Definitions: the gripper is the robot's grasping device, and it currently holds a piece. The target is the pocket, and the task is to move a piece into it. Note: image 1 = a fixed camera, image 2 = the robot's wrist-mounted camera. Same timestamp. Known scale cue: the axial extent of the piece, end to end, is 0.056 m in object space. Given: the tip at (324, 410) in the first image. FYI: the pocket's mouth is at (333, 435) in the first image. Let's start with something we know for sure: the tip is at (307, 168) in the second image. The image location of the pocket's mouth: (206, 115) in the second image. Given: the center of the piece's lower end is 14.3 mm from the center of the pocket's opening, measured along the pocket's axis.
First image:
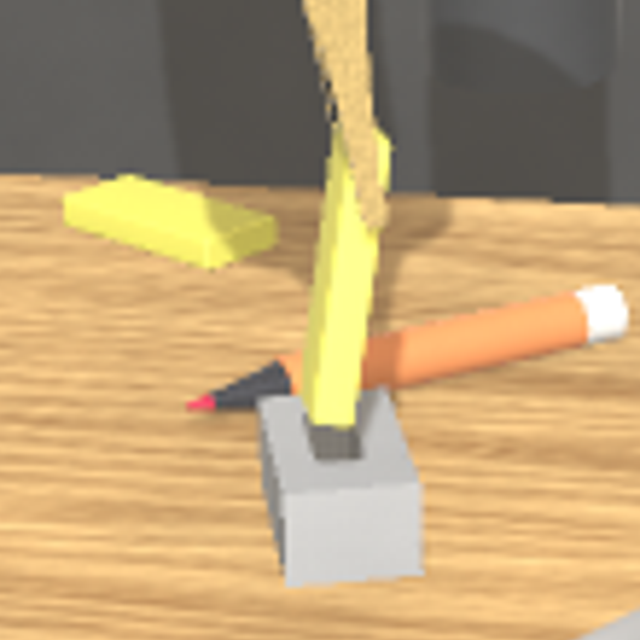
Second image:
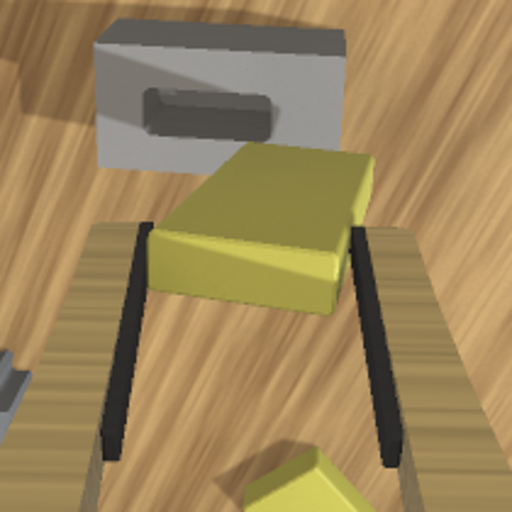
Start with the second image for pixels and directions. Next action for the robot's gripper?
Swing the piece's rear end 9 degrees right and 9 degrees away from the camera, pivoting on its tip. Move the piece 21.3 mm left. Then slide it straight in.
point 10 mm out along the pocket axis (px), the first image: (331, 388)
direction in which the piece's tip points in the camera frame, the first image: [-0.14, 0.99, 0.08]
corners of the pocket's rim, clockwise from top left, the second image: (141, 87), (272, 95), (270, 143), (142, 134)
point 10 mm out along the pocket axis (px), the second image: (198, 134)
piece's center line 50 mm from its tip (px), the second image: (248, 258)
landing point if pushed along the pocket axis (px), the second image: (309, 138)
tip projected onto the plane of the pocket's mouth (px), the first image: (327, 478)
